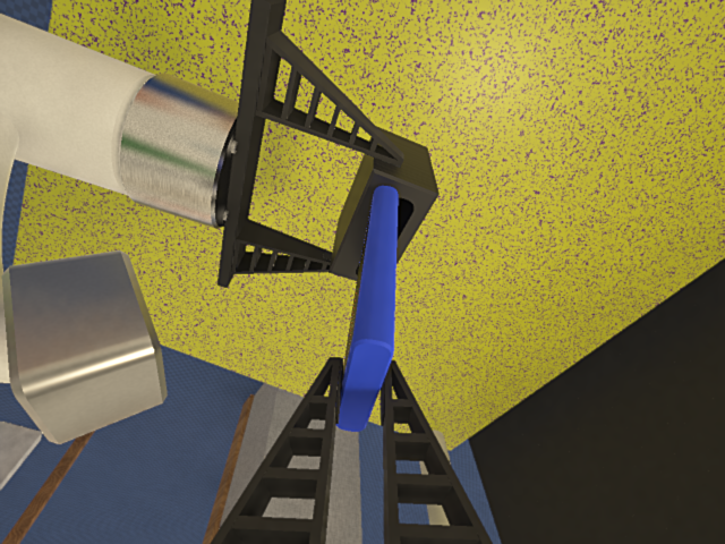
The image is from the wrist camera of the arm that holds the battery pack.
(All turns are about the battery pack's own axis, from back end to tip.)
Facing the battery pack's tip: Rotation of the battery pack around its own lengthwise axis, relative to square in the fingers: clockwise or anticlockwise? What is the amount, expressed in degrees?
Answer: anticlockwise, 7.7 degrees
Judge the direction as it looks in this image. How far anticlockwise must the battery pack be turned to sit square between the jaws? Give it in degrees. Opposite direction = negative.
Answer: 7.7
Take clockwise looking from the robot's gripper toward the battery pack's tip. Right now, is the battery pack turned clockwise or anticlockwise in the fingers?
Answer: clockwise
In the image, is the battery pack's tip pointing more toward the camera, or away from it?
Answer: away
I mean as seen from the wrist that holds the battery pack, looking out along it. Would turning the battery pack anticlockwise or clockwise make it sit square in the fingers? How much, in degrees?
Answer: anticlockwise, 7.7 degrees
